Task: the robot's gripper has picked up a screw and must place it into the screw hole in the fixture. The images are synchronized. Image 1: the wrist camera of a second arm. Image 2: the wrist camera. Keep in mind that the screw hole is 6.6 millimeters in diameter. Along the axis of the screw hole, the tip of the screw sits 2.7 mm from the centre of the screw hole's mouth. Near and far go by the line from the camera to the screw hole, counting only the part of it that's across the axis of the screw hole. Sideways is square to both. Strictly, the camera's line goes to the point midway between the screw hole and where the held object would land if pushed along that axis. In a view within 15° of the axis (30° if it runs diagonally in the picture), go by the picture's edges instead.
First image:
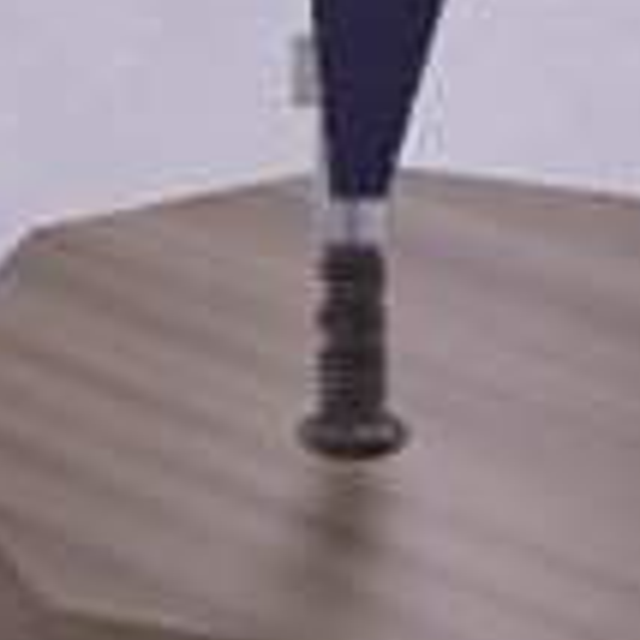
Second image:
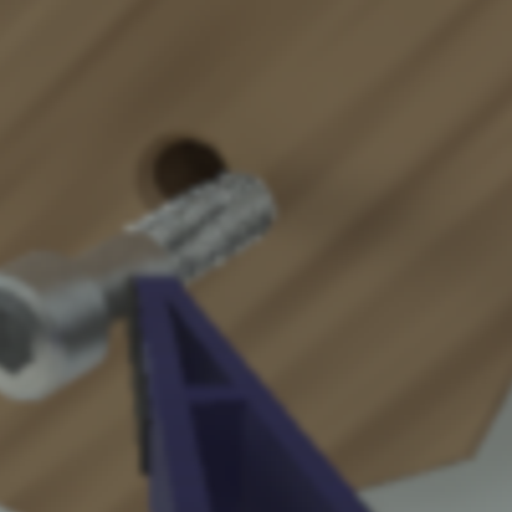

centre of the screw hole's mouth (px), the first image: [352, 433]
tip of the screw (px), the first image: [352, 435]
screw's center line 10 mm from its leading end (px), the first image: [352, 303]
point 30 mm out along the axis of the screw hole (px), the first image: [365, 65]
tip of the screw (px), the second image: [245, 205]
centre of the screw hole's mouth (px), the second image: [188, 181]
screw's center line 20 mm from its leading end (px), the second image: [95, 291]
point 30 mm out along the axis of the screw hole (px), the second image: [92, 341]
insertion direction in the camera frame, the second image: [0.29, -0.19, 0.94]
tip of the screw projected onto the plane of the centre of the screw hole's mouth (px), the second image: [251, 192]
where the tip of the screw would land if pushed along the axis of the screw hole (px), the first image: [351, 466]
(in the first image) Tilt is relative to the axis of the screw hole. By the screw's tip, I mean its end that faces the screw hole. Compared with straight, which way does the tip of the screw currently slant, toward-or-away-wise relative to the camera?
Toward the camera
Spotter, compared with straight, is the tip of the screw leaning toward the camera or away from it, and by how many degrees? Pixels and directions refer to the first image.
Toward the camera, 22°
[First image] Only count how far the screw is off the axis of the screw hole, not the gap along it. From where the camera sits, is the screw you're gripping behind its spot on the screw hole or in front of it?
In front
